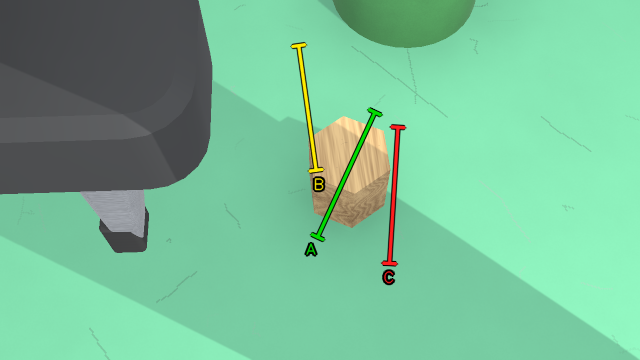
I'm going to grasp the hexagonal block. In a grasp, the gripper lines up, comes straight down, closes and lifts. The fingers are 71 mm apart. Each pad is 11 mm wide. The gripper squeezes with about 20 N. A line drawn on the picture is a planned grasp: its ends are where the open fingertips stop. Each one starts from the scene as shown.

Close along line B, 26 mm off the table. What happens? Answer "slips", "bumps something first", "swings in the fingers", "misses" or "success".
bumps something first

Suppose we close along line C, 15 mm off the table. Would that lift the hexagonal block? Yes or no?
No
